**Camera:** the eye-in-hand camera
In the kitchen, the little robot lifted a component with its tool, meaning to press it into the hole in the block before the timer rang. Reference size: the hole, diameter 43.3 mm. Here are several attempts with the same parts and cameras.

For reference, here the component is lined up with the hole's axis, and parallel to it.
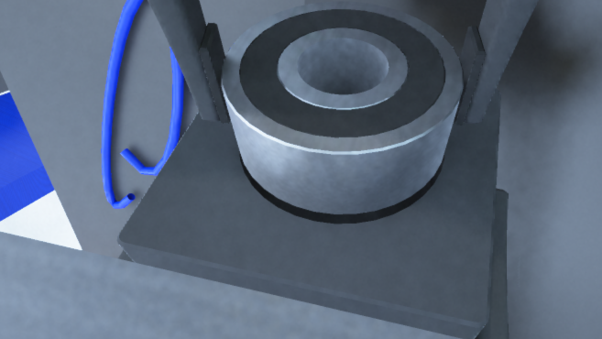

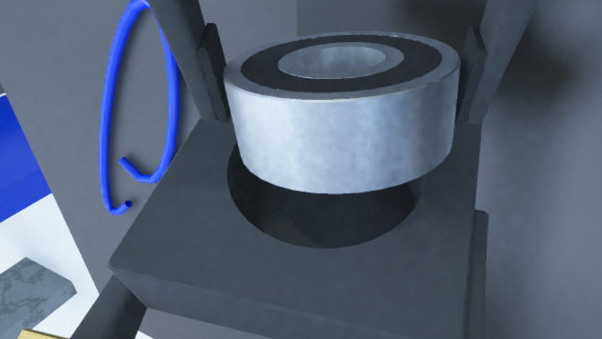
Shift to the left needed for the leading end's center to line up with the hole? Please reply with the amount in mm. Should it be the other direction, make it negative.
+4.0
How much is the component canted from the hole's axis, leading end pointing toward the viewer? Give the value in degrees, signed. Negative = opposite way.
+19
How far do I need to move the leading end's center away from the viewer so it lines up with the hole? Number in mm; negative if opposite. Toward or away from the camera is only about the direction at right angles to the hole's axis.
-0.2
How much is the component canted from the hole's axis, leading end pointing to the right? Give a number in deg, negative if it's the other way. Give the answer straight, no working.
+3

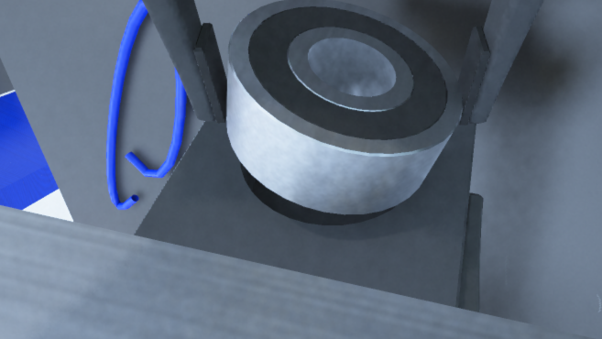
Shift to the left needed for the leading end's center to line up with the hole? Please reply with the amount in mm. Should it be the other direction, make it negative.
+0.2
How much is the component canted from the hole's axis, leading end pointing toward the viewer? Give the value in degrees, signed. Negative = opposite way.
0
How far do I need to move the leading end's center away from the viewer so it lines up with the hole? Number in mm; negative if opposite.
+5.4
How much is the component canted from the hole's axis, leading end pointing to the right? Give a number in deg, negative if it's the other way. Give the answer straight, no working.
-14

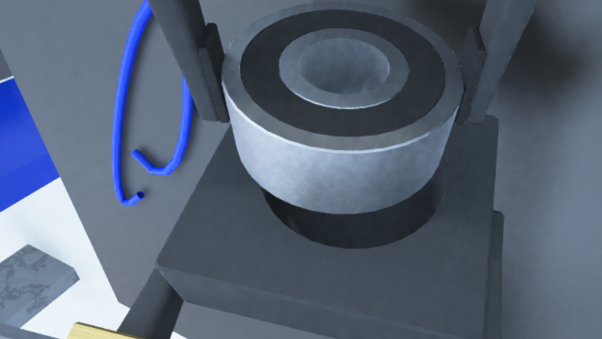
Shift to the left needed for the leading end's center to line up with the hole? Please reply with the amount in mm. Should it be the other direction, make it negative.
-3.0
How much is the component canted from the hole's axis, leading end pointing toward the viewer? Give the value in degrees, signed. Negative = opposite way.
+2
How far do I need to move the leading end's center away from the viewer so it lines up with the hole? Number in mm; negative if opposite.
+0.6
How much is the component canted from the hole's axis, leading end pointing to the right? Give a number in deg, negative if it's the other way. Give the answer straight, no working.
-2

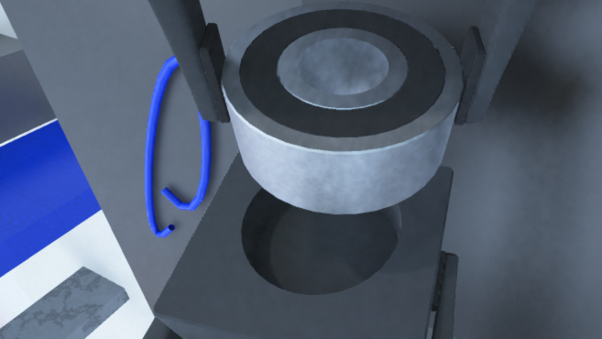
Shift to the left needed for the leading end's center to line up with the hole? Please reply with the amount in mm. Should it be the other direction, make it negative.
+8.7
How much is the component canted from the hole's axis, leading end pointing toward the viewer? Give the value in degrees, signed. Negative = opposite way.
-1
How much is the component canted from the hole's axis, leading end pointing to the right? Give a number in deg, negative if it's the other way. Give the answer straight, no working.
-5

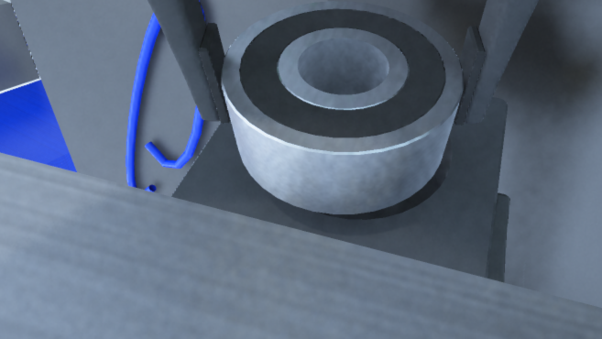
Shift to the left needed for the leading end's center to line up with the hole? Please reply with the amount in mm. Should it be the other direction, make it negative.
-3.6
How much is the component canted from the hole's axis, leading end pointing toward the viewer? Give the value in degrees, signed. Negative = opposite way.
0
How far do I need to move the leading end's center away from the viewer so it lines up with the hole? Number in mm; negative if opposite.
+5.2
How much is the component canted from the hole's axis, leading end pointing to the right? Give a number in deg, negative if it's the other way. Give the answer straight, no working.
-1
